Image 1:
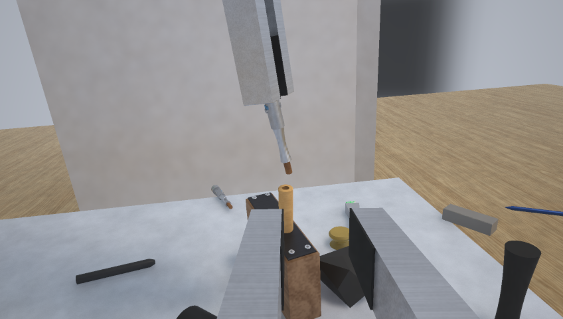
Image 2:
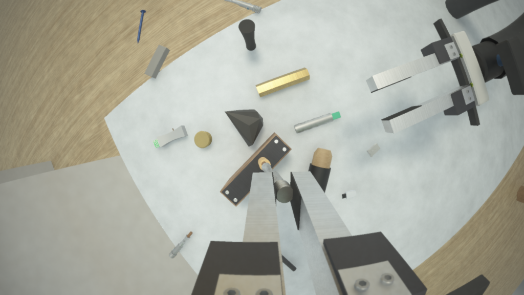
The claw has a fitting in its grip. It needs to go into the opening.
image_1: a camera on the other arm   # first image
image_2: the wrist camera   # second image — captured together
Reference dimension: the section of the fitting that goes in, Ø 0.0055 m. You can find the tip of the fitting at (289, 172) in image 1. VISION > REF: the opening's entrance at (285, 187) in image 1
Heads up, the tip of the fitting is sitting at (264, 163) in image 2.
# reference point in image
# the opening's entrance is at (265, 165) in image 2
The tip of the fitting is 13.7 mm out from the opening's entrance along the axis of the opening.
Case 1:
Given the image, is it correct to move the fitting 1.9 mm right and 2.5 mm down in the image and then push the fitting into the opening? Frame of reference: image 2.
Not yet. Tilt the fitting's back end 6.9 degrees left and 9.7 degrees up in the image, pivoting on its tip. Then make that move, and slide it straight in.
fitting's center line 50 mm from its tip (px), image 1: (275, 116)
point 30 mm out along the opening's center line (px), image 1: (285, 155)
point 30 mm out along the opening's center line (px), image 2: (267, 168)
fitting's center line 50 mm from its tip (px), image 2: (275, 180)
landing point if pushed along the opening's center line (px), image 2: (263, 162)
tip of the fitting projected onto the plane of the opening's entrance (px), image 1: (289, 187)
